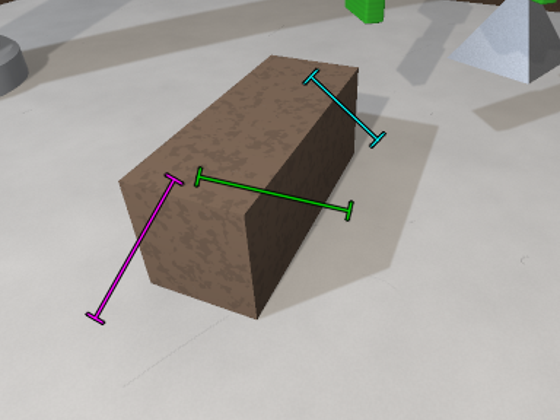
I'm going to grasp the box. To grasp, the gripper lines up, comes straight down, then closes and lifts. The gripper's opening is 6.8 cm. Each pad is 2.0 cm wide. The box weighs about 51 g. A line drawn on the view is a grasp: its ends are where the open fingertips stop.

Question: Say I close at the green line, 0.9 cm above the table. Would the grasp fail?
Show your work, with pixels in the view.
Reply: Open fingertips: [198, 176] and [349, 210]
Way in: clear.
The fingers overlap it by 3.6 cm from their tips.
Width at the pads: 4.2 cm
Once gripped, the pads press on it head-on.
Weight: about 51 g
Center of mass: [265, 164], 0.1 cm horizontally from the middle of where it's gripped
The pads can hold that.
Answer: No
